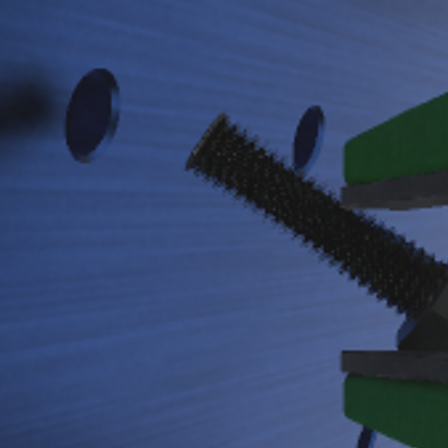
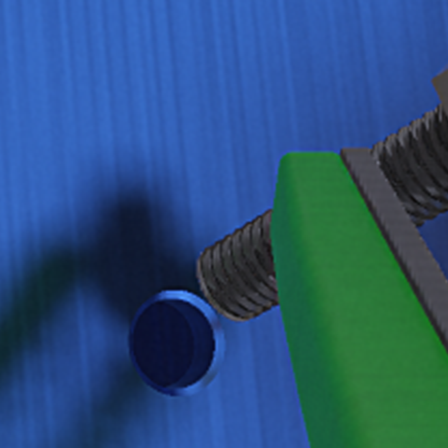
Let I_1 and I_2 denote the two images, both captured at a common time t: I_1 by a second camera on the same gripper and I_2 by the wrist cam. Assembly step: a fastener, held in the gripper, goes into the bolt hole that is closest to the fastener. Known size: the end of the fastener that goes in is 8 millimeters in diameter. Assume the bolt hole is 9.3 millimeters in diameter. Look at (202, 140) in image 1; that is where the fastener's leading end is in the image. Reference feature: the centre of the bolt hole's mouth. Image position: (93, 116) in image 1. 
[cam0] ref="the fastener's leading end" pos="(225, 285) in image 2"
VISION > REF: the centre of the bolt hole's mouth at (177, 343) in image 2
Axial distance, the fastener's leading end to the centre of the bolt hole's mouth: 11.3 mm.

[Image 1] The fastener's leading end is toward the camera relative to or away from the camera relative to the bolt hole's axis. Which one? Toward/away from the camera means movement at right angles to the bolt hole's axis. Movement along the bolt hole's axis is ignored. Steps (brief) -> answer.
Image 1: leading end at (202, 140), bolt hole at (93, 116)
Image 2: leading end at (225, 285), bolt hole at (177, 343)
Let g be the gap along the axis, d the offset away from image 1's camera, and s the offset downward in image 1
s ≈ -0.1 mm
In image 1 it looks 12.3 mm out along the axis: 0.84 g + 0.54 d = 12.3
In image 2 it looks -5.2 mm across the axis (down is positive): -1.0 d + 0.04 s = -5.2
Solving: g = 11.3 mm, d = 5.2 mm
=> away
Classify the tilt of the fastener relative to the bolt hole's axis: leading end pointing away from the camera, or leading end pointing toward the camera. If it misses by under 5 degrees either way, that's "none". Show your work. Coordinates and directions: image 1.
If it were straight, the fastener would be seen about 62° from end-on
It's seen about 85° from end-on
Its back end leans 85 - 62 = 23° away from the camera, so its leading end points toward the camera
=> toward
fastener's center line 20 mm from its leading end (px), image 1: (353, 242)
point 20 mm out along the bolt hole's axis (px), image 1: (252, 152)
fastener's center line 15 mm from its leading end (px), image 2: (346, 214)
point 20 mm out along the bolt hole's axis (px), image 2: (274, 338)
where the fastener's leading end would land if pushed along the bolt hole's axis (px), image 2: (174, 292)
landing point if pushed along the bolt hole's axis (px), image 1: (117, 120)
